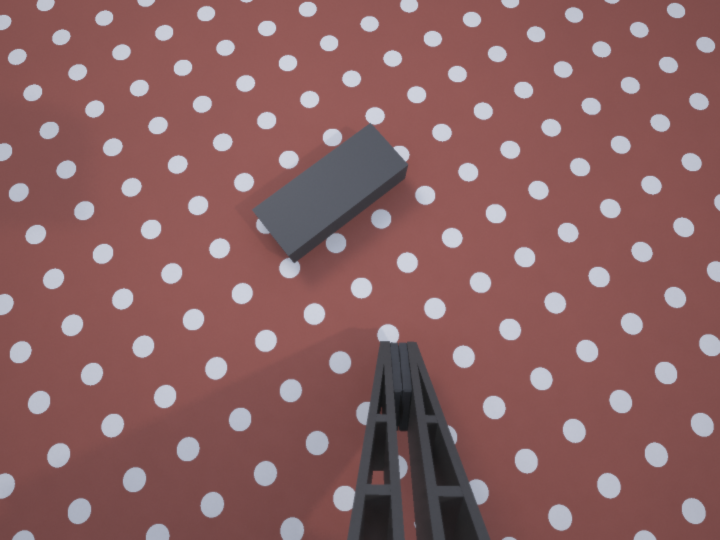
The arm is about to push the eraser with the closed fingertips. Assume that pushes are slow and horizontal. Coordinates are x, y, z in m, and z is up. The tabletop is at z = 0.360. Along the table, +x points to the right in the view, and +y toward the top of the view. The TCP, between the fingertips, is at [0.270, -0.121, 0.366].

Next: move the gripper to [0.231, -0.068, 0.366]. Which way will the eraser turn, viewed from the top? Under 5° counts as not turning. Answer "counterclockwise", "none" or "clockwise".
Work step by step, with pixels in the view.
The push goes from [396, 362] to [280, 201].
In the view, it goes mostly up.
The center of mass is at [332, 193].
The push's line passes left of the center of mass.
Pushing up, left of the center of mass, turns it clockwise.
Answer: clockwise

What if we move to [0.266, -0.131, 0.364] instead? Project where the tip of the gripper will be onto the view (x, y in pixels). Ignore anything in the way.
[382, 393]
